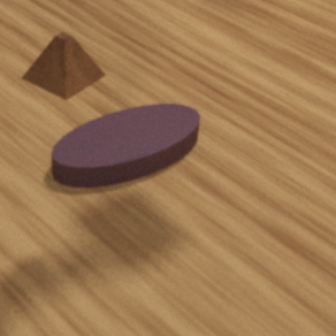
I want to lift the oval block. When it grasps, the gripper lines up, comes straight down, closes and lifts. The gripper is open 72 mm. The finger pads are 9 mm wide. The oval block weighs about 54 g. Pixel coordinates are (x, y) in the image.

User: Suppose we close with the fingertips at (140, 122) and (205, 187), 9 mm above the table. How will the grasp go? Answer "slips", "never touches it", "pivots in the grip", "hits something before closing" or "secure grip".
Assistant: hits something before closing
